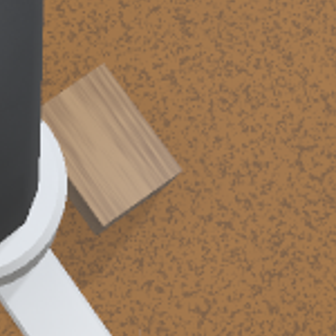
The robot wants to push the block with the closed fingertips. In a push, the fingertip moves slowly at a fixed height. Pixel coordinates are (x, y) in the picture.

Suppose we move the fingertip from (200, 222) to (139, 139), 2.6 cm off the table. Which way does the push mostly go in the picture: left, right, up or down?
up

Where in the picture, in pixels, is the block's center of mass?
(99, 152)

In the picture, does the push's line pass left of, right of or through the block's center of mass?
Right of it

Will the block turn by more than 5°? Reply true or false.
true
